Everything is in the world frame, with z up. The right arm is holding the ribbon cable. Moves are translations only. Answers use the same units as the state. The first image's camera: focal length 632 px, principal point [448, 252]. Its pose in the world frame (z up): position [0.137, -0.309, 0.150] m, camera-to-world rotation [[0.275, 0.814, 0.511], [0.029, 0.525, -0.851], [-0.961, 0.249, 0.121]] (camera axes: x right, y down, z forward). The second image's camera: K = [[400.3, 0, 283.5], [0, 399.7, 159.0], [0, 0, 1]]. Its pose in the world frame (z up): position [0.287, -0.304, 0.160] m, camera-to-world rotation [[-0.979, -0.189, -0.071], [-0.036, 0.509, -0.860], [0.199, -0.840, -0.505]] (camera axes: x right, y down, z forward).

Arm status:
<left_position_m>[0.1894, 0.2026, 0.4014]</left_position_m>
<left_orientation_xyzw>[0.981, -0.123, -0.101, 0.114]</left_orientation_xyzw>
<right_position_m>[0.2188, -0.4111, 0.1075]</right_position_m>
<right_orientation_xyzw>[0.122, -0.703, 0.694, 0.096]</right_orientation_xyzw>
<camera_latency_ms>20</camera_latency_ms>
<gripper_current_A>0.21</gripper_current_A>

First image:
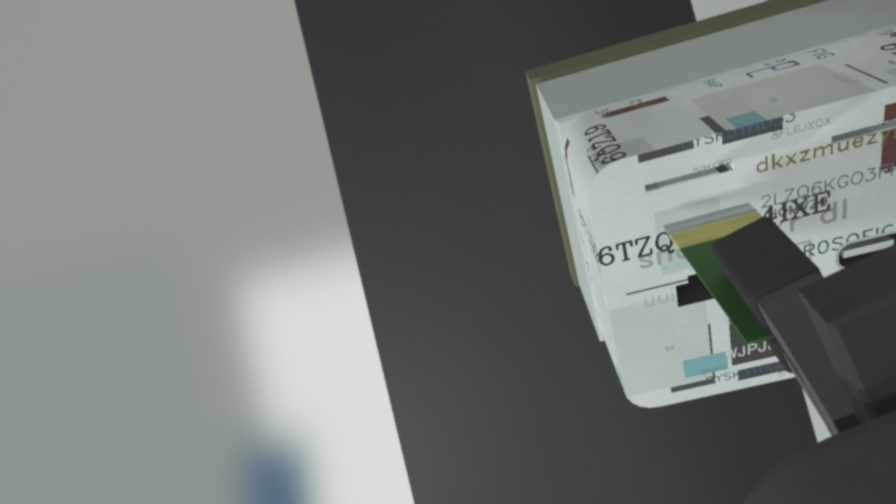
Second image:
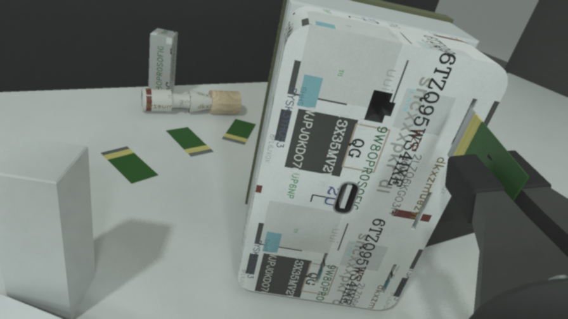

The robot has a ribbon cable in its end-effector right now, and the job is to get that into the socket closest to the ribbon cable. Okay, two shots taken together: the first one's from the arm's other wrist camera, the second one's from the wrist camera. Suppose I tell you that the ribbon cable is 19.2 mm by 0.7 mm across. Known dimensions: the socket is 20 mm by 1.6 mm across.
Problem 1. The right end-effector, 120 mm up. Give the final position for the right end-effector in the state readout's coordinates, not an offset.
[0.2188, -0.4111, 0.2275]

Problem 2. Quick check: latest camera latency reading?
20 ms
